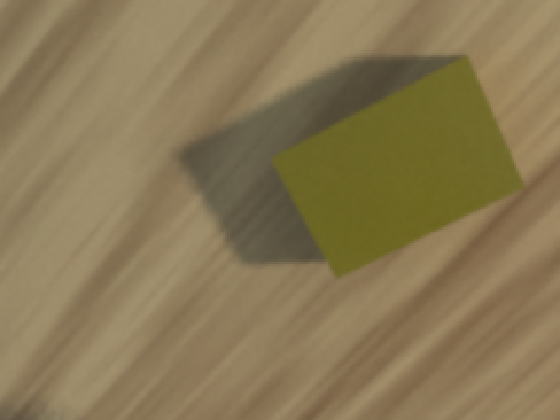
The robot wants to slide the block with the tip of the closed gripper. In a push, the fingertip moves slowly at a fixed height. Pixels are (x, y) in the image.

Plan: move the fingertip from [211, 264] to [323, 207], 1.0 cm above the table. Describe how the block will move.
It slides along with almost no turn.
